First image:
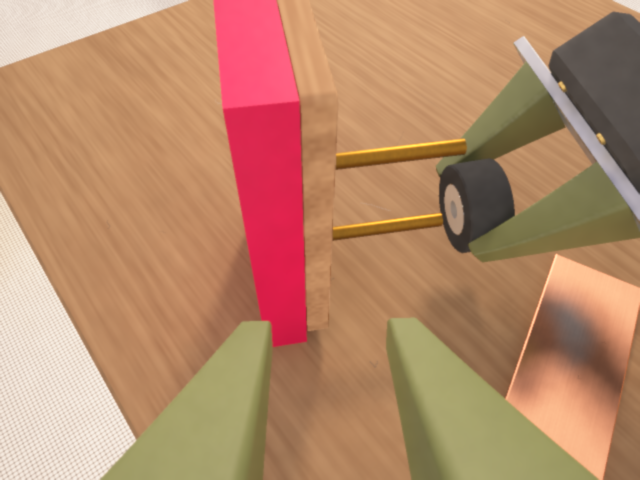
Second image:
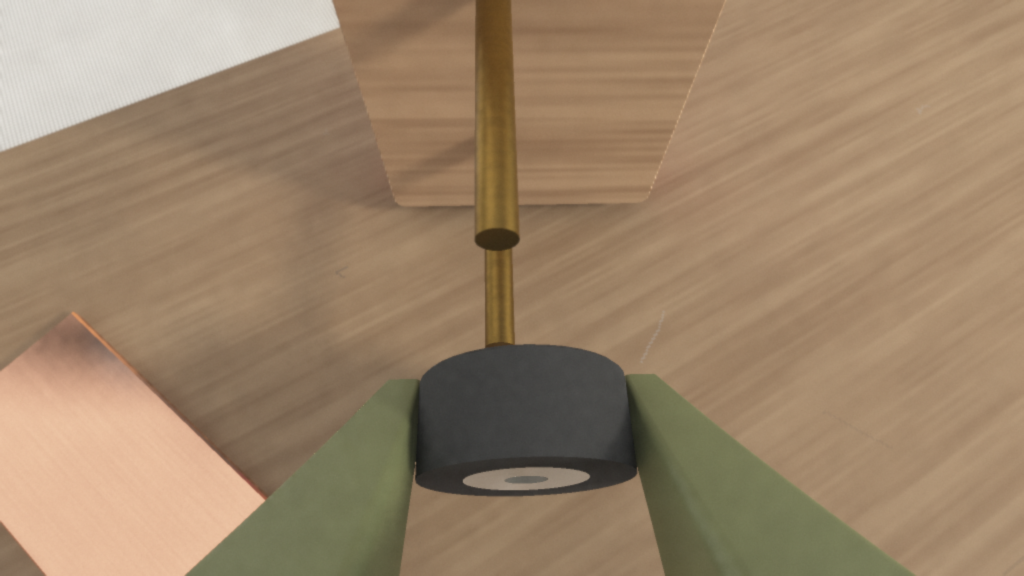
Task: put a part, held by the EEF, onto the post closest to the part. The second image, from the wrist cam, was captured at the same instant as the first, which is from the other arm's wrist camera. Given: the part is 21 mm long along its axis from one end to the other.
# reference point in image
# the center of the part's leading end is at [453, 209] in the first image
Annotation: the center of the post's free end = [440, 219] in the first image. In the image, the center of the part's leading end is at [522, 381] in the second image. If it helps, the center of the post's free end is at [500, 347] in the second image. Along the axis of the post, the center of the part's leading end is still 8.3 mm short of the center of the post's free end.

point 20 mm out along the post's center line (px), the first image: [479, 214]
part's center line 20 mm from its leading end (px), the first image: [492, 203]
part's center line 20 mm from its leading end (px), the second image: [526, 476]
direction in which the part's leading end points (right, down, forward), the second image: [-0.03, -0.88, 0.48]
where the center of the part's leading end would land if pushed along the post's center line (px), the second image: [520, 346]
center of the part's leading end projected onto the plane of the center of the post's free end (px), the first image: [437, 211]

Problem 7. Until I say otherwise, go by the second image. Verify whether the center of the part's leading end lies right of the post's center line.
yes

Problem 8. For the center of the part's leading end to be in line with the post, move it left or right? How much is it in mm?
left, 4.7 mm

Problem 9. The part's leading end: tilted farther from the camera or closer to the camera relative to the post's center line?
farther

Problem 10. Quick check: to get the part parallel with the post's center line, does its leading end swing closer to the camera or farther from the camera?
closer

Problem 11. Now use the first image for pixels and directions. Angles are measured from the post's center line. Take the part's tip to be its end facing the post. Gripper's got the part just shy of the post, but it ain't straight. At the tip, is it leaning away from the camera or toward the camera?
Away

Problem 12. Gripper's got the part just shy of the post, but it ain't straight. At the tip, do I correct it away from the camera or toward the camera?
Toward
